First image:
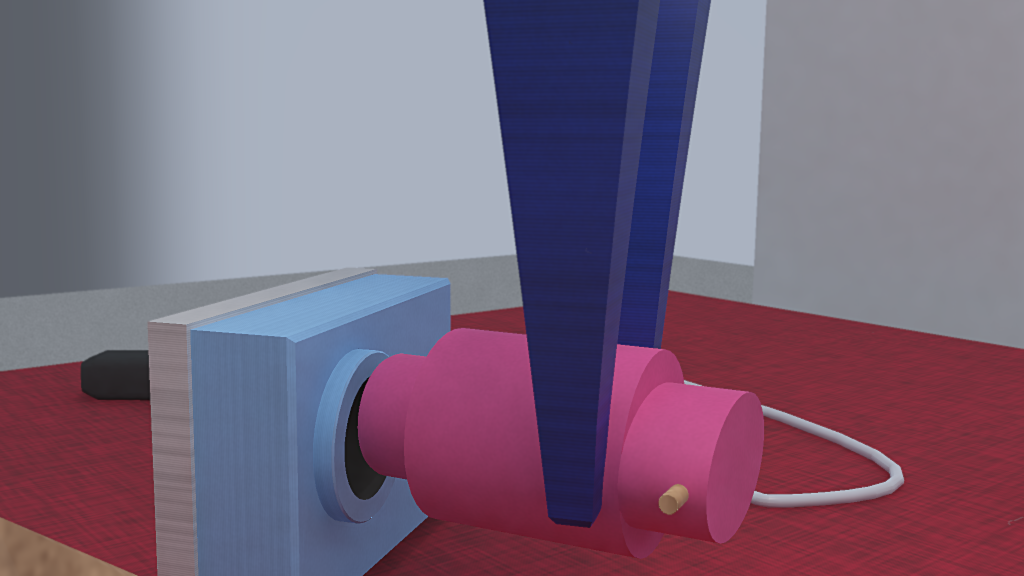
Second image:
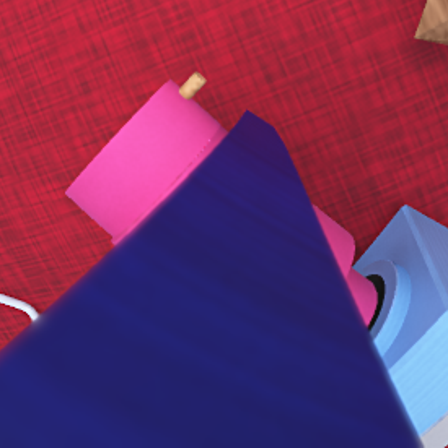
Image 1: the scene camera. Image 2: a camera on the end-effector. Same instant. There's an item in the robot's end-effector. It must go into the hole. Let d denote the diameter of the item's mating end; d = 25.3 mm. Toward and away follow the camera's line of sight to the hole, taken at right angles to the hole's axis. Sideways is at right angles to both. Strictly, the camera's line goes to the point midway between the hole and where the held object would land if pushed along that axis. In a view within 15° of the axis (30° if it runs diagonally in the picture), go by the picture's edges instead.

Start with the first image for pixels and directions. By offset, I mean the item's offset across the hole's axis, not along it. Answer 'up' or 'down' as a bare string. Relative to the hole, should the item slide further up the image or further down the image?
down
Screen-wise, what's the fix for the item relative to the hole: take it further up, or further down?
Take it further down on the screen.
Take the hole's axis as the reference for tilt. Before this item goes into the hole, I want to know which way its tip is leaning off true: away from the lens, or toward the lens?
Away from the lens
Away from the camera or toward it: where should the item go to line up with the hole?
Away from it
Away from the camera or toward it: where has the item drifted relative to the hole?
Toward it
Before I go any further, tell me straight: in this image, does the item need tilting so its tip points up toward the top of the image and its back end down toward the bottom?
No
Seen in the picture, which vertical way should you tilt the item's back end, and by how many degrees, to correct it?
Up, 3°
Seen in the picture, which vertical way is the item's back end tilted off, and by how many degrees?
Down, 3°
